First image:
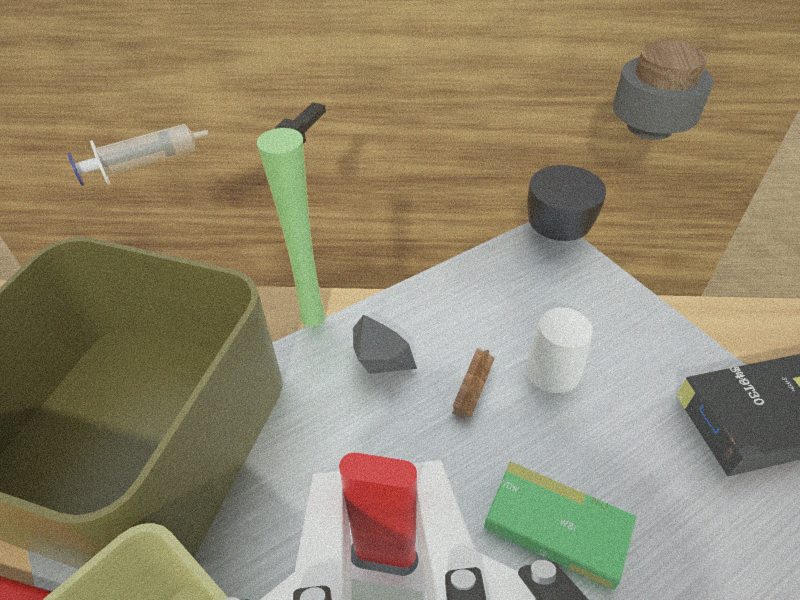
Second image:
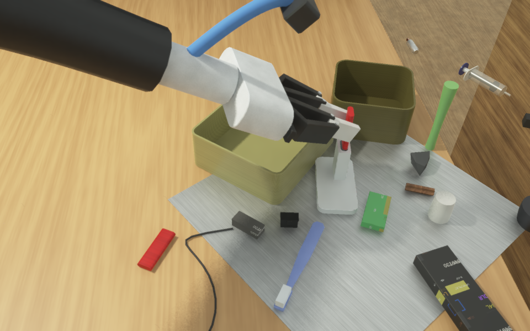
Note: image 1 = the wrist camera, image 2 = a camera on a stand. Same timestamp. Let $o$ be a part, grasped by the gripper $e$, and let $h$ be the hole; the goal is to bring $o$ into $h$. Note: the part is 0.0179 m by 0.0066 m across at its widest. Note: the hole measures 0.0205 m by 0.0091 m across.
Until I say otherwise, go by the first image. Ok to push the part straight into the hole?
Yes. It's lined up and straight, so guide it straight in.
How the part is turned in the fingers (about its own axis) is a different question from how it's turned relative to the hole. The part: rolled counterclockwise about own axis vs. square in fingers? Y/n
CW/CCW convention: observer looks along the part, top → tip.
no
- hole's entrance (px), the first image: (383, 556)
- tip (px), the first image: (384, 552)
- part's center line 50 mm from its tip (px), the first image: (378, 473)
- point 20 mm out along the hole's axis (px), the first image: (381, 529)
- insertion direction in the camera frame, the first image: [0.01, 0.68, 0.74]
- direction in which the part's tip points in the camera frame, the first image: [0.01, 0.67, 0.74]
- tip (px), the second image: (344, 144)
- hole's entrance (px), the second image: (343, 145)
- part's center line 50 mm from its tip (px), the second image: (350, 112)
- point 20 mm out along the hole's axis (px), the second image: (346, 133)
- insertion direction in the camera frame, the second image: [-0.02, 0.72, 0.70]
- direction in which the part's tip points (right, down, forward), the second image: [-0.02, 0.71, 0.70]
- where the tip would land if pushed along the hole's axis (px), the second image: (344, 145)
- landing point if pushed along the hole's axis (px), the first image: (385, 553)
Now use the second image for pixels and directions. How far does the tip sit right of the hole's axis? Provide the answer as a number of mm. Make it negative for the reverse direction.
0.7
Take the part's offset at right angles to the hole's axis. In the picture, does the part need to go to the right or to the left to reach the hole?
It needs to go to the left.
